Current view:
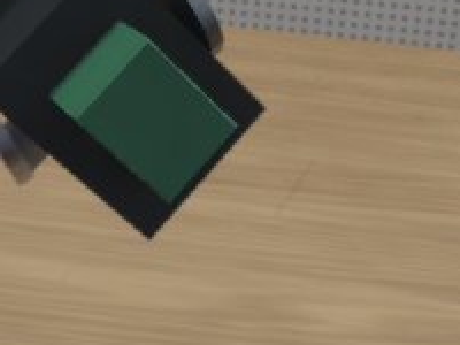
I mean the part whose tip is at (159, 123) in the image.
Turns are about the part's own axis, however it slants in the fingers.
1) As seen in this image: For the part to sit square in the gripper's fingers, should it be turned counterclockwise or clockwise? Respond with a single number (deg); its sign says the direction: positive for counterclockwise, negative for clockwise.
-15
